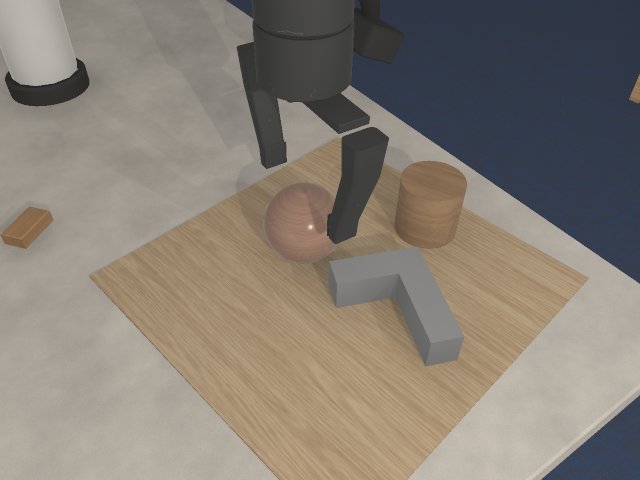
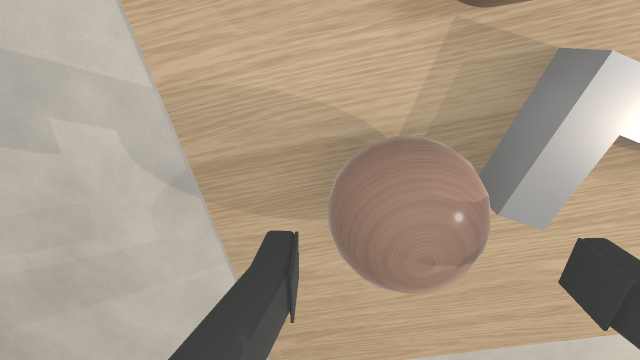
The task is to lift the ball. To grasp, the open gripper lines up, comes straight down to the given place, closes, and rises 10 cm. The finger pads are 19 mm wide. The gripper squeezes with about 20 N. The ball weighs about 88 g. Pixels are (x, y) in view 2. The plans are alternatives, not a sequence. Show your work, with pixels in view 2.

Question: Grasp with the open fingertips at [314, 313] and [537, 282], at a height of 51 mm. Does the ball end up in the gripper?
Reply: Way in: clear.
The fingers overlap it by 6 mm from their tips.
They meet a corner or a slope.
That's too steep for friction to hold.
Answer: No

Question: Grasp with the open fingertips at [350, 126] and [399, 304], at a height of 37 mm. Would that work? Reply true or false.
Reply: Way in: clear.
The fingers overlap it by 28 mm from their tips.
Width at the pads: 63 mm
Once gripped, the pads press on it about 10° from head-on.
Weight: about 88 g
Center of mass: [403, 212], 12 mm horizontally from the middle of where it's gripped
The pads can hold that.
Answer: true
